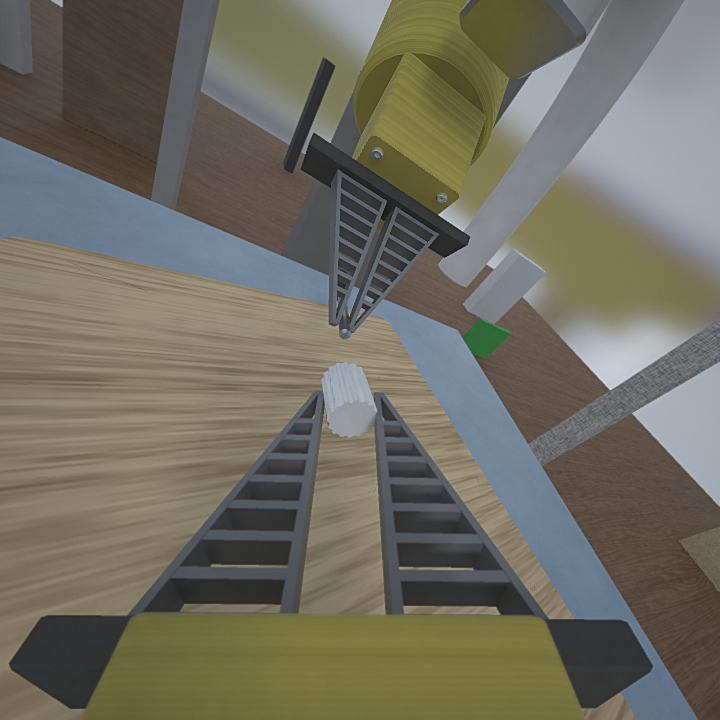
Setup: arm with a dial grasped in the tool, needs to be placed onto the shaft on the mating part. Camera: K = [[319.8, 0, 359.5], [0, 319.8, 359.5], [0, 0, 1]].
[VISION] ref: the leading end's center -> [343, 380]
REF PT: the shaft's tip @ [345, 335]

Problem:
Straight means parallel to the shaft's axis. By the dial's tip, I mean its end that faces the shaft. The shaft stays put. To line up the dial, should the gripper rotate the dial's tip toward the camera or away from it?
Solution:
Rotate the tip 2° away from the camera.
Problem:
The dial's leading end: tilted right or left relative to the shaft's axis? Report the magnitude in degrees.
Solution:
Left, 6°
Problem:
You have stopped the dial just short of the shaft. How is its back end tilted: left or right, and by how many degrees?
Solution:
Right, 6°
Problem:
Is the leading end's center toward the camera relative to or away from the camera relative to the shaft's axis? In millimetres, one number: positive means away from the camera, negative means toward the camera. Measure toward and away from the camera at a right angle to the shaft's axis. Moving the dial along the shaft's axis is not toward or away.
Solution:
3
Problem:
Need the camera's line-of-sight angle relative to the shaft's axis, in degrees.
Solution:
28°
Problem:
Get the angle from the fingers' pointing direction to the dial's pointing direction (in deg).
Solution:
11°
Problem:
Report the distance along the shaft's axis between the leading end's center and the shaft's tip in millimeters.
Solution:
27 mm
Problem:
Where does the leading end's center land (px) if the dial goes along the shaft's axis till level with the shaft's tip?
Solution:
[341, 341]
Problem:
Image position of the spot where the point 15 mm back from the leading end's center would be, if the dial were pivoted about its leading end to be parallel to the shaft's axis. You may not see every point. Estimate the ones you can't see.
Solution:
[345, 408]
